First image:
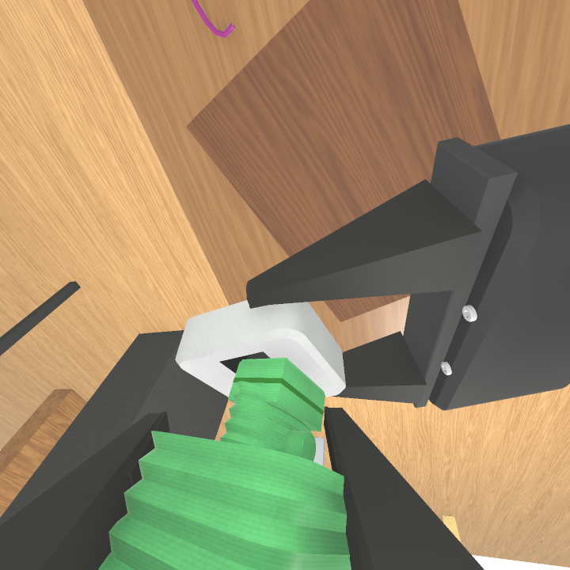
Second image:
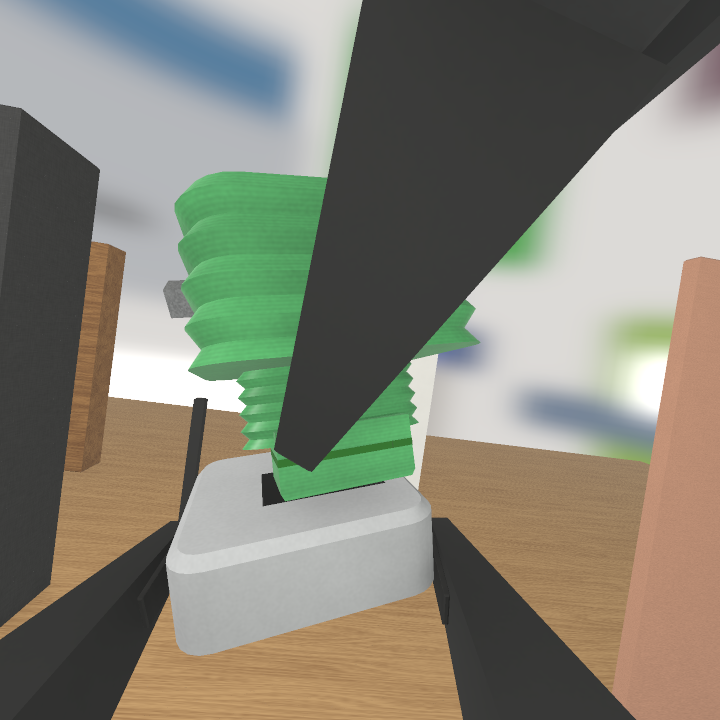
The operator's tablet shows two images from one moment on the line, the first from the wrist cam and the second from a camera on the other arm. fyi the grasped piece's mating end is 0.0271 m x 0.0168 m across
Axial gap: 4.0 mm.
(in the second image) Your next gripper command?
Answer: Swing the grasped piece's back end 11° towards the camera, pivoting on its tip. Roll it 3° clockwise, as seen from its back end. Shift the grasped piece 4.9 mm left and 10.4 mm away from the camera. Then guide it straight in.
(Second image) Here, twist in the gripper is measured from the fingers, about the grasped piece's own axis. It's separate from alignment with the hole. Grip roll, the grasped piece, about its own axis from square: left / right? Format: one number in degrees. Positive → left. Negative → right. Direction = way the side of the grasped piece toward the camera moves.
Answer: -29
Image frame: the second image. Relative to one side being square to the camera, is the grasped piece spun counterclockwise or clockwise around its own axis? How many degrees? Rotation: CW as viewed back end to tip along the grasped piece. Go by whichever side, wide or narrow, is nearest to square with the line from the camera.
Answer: 13° counterclockwise
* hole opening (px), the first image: (261,373)
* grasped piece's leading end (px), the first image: (285,375)
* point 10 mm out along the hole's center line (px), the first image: (259,402)
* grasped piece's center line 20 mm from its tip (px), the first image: (270,444)
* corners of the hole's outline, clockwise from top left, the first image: (219,361), (263,351), (299,384), (260,391)
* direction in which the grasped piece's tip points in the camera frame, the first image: [0.20, -0.78, 0.59]
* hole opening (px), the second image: (320,478)
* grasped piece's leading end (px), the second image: (341,478)
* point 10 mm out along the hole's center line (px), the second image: (317,438)
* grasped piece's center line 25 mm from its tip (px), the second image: (329,363)
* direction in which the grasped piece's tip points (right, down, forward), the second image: [0.12, 0.99, -0.07]
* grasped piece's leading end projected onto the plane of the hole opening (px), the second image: (343,496)
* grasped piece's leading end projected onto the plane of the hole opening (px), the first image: (285,364)
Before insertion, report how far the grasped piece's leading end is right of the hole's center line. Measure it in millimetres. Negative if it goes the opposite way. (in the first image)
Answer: 8.0
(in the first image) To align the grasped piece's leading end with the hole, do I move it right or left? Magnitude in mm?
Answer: 8.0 mm left
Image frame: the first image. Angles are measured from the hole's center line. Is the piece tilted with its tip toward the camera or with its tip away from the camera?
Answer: It's tilted 6° with its tip toward the camera.
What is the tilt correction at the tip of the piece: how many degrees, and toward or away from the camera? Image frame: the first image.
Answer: 6° away from the camera
